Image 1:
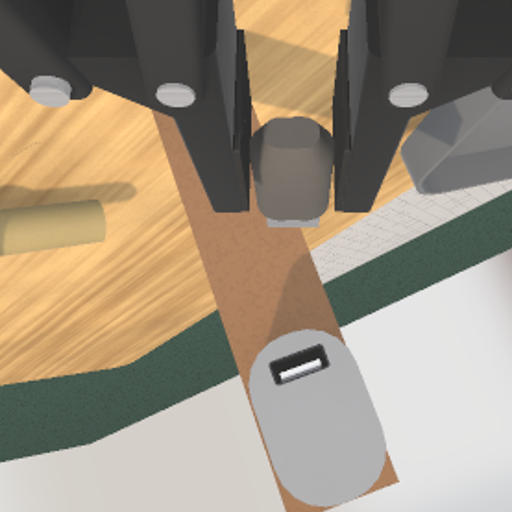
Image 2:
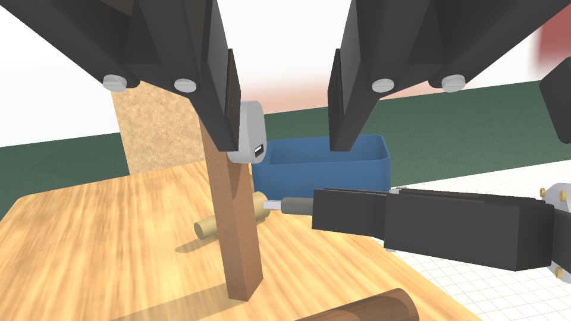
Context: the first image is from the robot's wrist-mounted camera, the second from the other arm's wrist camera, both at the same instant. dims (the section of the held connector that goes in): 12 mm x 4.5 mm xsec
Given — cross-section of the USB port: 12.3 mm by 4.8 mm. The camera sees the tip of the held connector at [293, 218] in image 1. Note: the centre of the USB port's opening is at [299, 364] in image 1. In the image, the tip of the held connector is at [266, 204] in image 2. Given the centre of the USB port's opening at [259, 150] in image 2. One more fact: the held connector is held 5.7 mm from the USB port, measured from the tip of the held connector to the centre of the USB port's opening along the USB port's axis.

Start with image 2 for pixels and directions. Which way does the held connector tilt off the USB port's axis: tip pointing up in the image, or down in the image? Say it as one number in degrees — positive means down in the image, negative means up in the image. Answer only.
0
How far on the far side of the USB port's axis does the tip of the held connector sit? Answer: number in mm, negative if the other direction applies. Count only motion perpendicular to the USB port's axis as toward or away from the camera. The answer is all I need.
2.0
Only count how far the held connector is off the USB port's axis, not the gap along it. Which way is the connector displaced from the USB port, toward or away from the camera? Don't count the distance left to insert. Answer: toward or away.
away
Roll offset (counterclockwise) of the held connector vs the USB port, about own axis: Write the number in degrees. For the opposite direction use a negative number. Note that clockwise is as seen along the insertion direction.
-20
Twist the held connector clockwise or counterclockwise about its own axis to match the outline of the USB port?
Counterclockwise
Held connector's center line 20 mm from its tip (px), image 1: [292, 185]
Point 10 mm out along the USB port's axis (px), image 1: [299, 358]
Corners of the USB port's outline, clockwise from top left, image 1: [270, 364], [320, 345], [328, 365], [277, 384]
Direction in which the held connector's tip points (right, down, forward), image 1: [0.01, 0.32, 0.95]
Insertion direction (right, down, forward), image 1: [0.01, 0.32, 0.95]
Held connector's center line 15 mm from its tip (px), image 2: [289, 205]
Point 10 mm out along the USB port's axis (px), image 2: [274, 150]
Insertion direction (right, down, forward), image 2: [-0.93, -0.02, 0.35]
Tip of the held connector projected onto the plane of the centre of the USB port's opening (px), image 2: [258, 203]
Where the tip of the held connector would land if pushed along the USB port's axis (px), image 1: [293, 227]
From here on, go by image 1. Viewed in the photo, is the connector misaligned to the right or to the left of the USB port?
Left
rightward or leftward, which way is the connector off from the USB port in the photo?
leftward
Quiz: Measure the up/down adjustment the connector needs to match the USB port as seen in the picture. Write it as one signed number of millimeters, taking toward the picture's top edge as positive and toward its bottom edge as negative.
-33.3 mm
